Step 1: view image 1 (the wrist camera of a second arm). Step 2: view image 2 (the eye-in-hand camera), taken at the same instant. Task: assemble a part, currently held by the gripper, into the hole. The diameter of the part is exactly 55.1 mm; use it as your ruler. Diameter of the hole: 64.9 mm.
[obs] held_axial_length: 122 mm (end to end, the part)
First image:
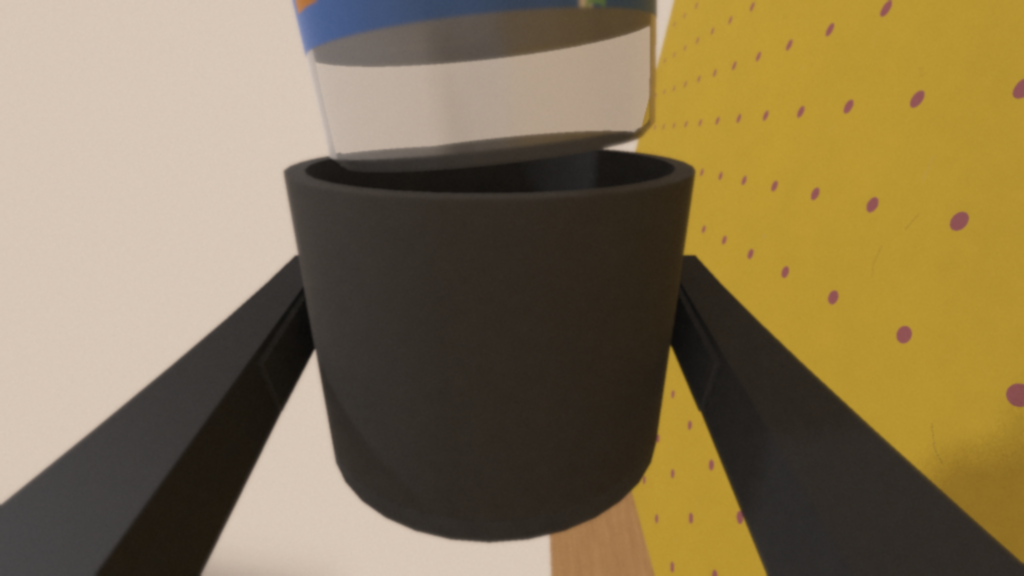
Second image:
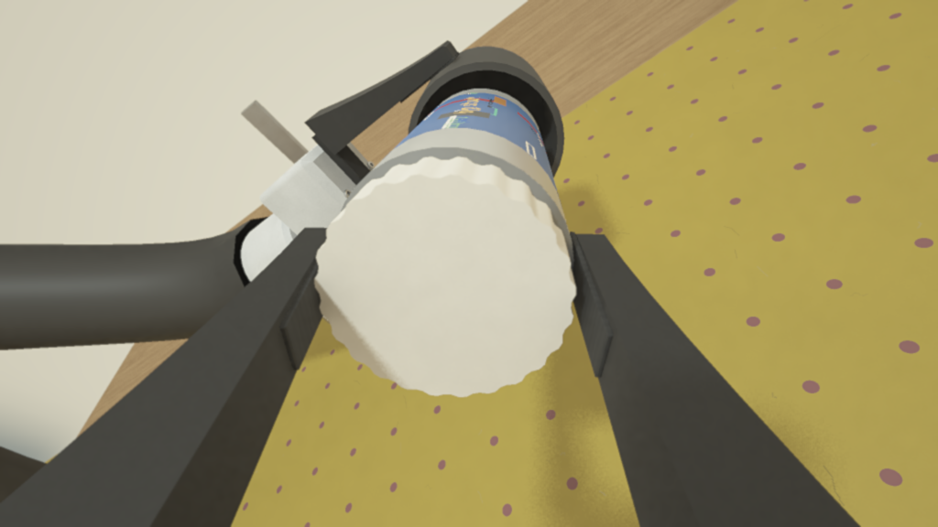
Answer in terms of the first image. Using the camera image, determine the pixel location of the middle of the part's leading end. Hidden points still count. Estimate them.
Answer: (493, 147)
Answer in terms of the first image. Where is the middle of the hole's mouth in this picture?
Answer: (492, 161)
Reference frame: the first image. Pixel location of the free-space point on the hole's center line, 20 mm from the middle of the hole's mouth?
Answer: (490, 40)
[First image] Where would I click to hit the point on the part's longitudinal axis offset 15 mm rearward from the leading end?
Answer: (483, 54)
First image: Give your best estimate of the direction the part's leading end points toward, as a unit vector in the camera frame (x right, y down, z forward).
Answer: [0.10, 0.92, 0.37]
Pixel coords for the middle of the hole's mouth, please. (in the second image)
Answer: (485, 147)
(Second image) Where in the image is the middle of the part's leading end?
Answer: (480, 153)
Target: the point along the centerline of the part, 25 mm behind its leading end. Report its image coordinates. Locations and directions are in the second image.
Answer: (476, 168)
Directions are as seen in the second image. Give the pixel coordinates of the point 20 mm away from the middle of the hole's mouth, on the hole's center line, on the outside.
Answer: (485, 162)
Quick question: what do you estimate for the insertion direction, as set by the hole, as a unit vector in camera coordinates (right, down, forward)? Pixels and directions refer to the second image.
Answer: [0.03, -0.54, 0.84]
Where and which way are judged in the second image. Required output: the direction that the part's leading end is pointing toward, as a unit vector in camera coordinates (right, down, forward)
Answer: [0.09, -0.47, 0.88]
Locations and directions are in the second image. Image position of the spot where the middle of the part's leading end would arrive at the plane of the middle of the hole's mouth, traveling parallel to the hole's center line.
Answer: (480, 151)
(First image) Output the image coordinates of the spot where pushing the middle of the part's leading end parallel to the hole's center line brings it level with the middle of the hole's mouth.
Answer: (494, 163)
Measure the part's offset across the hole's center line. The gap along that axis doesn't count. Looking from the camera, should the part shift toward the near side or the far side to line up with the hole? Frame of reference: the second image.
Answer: Near side
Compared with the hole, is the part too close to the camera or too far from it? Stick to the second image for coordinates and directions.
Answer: Too far
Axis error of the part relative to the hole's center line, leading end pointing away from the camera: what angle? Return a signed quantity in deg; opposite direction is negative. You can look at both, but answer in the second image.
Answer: 5
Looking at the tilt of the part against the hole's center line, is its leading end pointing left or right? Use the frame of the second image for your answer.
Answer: Right
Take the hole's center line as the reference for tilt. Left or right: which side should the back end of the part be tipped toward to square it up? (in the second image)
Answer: Right
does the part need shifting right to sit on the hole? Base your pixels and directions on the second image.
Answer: yes
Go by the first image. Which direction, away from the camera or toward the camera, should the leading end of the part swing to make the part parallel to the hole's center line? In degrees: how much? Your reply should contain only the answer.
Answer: 1° away
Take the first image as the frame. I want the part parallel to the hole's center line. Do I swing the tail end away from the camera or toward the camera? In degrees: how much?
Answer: 1° toward
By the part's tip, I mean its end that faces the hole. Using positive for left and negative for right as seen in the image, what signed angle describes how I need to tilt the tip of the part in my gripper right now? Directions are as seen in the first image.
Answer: 6°
